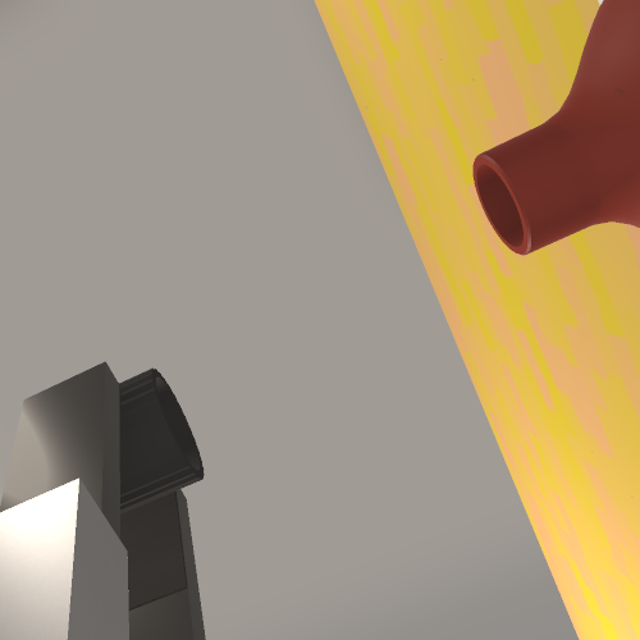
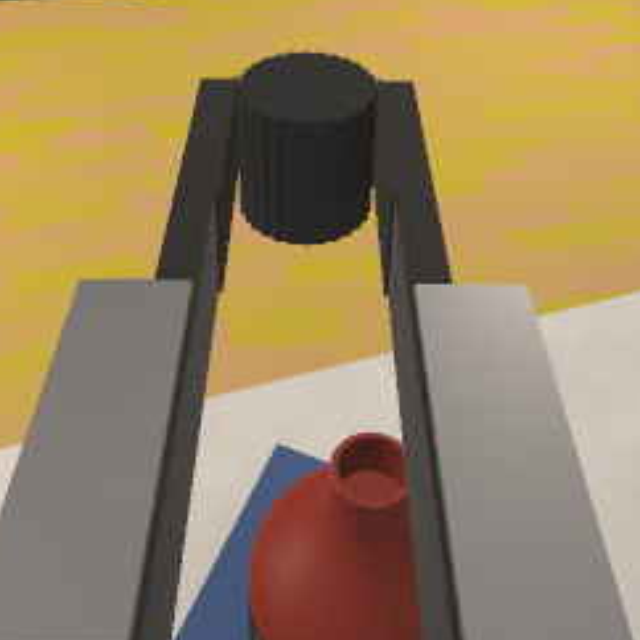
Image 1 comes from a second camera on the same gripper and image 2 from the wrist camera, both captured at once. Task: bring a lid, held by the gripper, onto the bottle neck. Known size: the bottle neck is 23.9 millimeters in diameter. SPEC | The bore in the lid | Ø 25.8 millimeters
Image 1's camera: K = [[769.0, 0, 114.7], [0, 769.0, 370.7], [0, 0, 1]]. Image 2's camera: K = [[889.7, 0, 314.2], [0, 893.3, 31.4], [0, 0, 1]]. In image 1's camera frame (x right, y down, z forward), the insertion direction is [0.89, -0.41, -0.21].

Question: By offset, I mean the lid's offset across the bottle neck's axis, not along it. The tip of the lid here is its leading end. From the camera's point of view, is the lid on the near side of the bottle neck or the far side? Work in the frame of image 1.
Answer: The far side.
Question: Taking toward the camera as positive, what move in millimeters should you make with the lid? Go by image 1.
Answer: 13.5 mm
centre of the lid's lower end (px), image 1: (178, 423)
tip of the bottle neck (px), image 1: (499, 206)
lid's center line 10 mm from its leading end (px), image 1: (143, 438)
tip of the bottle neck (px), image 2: (373, 468)
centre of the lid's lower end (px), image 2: (305, 201)
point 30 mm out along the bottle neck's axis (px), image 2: (378, 389)
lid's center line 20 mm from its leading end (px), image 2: (306, 129)
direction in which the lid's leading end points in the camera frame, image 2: [-0.02, 0.89, 0.45]
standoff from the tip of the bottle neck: 8.56 cm
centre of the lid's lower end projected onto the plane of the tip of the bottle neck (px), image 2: (300, 451)
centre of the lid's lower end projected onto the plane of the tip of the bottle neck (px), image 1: (512, 275)
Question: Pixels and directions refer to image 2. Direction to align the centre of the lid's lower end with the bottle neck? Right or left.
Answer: right
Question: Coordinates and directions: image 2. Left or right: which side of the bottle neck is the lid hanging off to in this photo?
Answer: left
